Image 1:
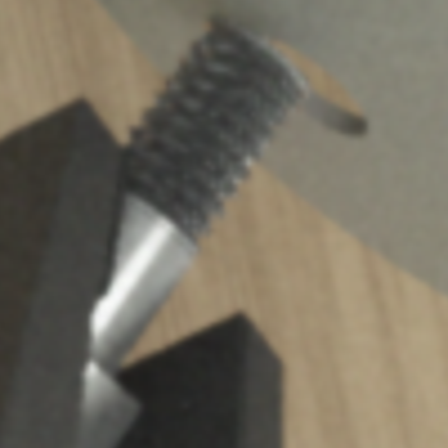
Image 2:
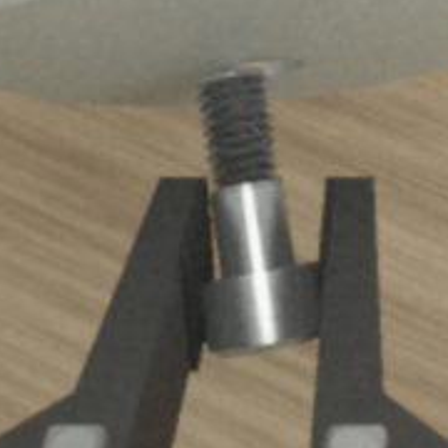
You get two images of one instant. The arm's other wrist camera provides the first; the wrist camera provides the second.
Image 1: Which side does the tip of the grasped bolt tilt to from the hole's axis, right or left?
left
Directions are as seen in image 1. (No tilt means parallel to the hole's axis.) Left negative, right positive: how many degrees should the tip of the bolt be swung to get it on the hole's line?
2°
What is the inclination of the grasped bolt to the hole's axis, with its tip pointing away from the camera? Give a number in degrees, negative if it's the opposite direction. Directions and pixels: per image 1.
-7
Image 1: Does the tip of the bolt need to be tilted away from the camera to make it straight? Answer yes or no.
yes
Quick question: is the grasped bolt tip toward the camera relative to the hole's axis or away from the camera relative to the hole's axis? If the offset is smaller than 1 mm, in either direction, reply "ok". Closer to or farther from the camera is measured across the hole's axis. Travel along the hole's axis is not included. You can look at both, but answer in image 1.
toward
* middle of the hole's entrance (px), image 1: [307, 87]
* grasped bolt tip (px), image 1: [262, 53]
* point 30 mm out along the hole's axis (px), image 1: [100, 356]
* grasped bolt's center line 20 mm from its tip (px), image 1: [129, 237]
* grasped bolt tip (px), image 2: [230, 76]
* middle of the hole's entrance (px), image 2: [263, 66]
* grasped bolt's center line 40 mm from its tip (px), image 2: [268, 335]
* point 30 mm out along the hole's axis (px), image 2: [272, 261]
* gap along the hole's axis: 1 mm
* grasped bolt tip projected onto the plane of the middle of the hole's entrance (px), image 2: [230, 71]
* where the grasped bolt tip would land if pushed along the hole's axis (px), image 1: [267, 46]
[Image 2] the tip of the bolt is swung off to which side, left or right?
left
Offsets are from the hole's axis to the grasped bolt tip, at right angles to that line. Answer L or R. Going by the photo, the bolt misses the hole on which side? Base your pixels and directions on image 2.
L
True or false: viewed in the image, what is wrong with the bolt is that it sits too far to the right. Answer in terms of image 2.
False
